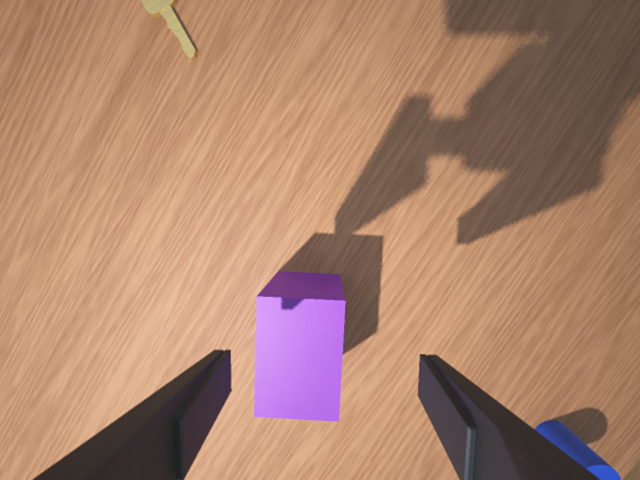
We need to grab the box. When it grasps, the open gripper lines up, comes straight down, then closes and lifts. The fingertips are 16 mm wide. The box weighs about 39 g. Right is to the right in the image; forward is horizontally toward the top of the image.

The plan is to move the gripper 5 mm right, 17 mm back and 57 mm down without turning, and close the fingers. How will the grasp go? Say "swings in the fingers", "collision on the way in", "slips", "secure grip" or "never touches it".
collision on the way in

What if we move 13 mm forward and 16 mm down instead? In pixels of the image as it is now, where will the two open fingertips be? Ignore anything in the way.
(244, 318) and (405, 321)

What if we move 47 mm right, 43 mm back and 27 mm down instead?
(355, 427) and (499, 431)
